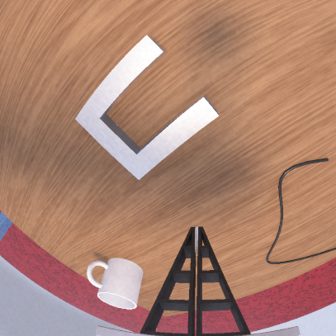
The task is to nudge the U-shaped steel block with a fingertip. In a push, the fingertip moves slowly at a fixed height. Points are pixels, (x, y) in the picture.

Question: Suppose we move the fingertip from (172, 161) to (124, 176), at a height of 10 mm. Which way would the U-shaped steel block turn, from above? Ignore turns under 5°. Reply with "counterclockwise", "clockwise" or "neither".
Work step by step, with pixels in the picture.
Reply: In the picture, it goes mostly left.
The center of mass is at (135, 118).
The push's line passes below the center of mass.
Pushing left, below the center of mass, turns it clockwise.
Answer: clockwise
